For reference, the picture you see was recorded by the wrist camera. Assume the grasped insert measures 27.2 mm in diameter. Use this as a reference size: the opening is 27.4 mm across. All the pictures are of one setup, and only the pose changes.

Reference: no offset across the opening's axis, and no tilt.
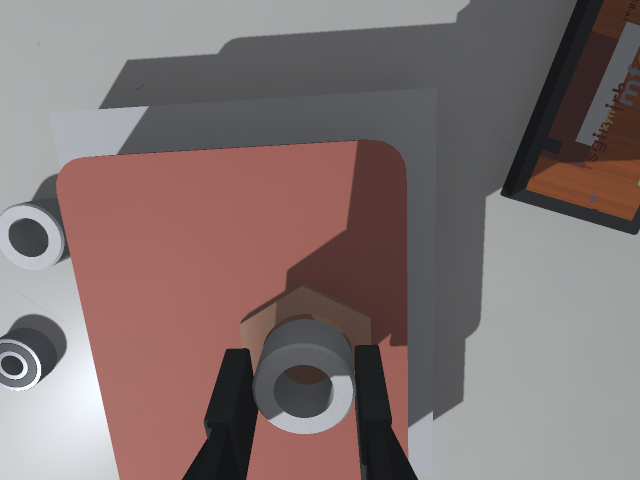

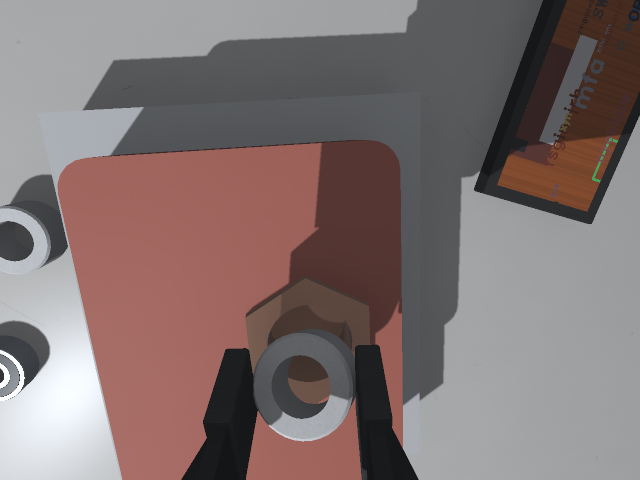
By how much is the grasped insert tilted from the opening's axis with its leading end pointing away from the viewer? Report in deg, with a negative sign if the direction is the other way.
+24.4
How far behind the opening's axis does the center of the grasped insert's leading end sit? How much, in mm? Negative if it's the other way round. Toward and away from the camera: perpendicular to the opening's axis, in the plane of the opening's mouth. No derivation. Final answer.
+4
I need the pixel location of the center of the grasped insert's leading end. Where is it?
(313,375)
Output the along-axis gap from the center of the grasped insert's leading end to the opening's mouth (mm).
12 mm

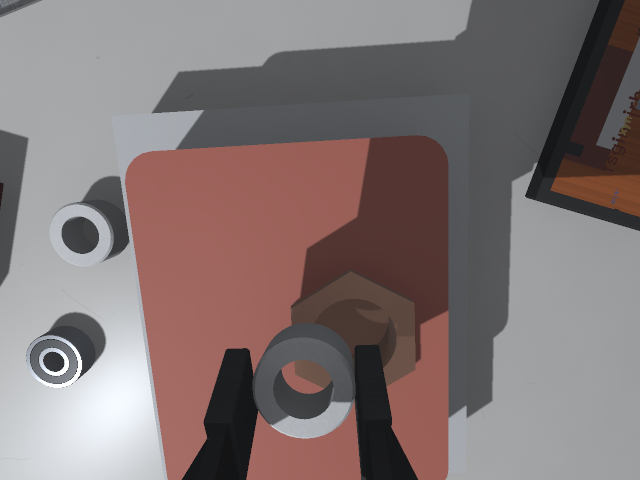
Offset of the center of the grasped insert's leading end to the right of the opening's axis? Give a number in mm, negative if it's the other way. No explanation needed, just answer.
-14
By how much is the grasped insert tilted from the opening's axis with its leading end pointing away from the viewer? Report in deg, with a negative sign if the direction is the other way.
+6.8
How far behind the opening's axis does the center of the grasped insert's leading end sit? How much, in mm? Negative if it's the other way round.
+4
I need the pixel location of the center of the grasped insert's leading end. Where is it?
(307,367)
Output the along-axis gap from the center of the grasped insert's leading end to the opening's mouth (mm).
11 mm

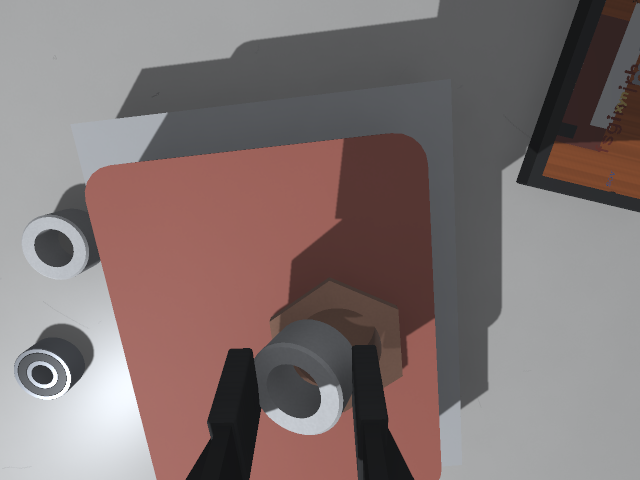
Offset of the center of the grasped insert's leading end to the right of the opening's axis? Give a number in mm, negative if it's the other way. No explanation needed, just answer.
-7
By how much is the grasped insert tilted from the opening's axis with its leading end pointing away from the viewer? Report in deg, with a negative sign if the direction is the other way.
-1.3
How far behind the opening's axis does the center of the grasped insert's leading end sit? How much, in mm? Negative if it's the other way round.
+1
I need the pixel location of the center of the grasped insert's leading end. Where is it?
(315,362)
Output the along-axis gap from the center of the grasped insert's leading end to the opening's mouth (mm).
6 mm

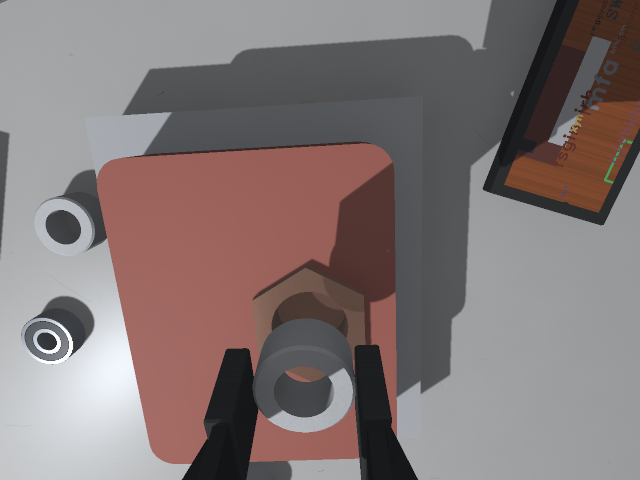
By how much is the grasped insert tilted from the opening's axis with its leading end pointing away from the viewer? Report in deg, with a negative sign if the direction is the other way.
-1.9
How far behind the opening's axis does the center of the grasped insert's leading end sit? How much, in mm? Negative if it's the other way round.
-2
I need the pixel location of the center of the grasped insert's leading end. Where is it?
(306,359)
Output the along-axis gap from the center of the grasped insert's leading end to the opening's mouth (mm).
24 mm

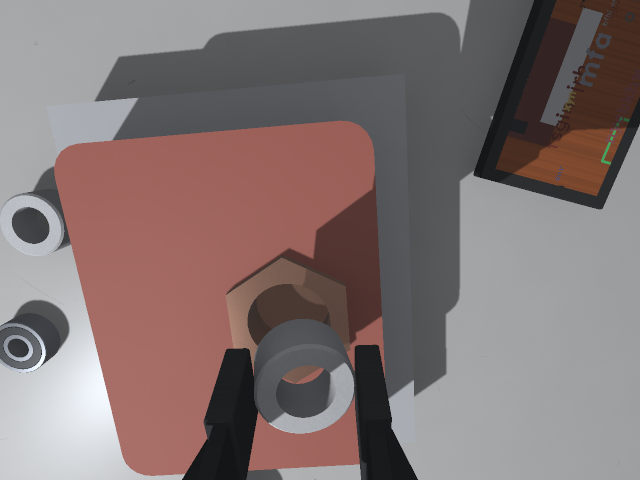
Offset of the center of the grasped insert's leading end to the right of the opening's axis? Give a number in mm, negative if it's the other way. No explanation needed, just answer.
+5
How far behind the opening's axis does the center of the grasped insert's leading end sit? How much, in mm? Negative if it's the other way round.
+4
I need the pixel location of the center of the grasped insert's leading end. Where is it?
(300,360)
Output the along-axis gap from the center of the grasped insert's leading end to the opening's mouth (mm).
15 mm
